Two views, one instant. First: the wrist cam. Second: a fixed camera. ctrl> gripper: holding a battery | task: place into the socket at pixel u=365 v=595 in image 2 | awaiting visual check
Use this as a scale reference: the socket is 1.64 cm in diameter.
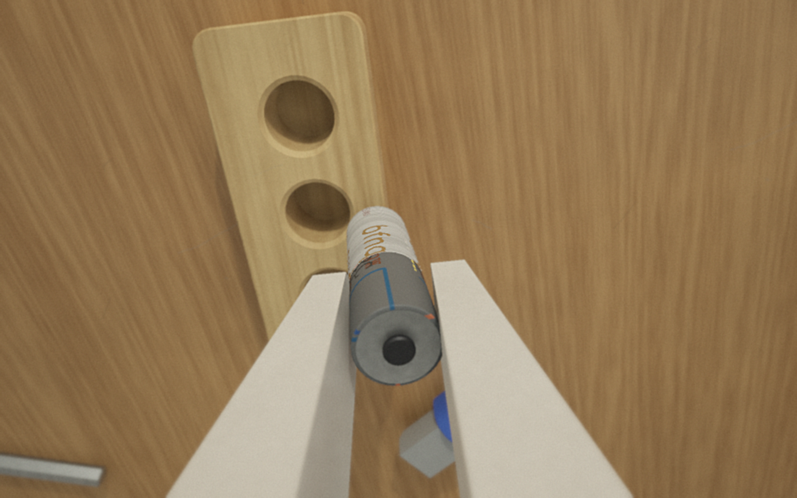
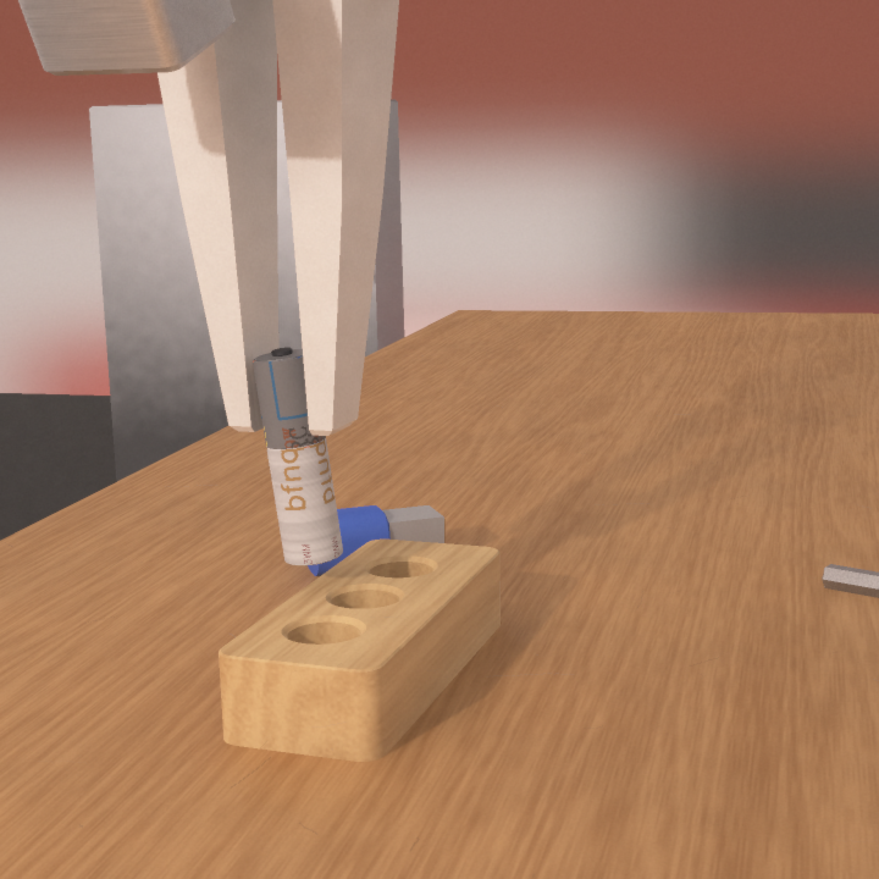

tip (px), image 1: [376, 234]
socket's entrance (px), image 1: [317, 215]
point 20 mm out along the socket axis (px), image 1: [305, 248]
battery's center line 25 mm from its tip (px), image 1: [385, 278]
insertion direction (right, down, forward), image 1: [-0.02, -0.42, 0.91]
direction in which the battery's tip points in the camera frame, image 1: [-0.11, -0.37, 0.92]
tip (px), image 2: [314, 556]
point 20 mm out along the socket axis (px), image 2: [362, 514]
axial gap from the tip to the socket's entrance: 7.4 mm
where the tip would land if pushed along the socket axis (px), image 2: [315, 586]
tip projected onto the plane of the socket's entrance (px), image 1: [377, 222]
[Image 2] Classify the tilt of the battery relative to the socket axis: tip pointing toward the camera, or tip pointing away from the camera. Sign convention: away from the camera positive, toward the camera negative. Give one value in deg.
0
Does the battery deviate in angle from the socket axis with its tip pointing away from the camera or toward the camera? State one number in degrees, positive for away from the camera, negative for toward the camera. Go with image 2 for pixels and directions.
0
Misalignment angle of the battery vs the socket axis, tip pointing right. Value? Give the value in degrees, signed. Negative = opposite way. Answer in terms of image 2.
+6
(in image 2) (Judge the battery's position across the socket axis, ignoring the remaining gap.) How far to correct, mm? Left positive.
-11.8 mm
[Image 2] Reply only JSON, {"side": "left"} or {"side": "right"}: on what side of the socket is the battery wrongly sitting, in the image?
{"side": "left"}
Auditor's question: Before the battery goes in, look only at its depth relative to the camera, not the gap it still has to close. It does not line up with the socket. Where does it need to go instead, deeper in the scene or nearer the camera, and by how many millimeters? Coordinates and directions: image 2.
Nearer the camera, 9.4 mm
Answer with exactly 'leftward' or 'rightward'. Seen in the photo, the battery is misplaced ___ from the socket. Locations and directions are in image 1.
rightward
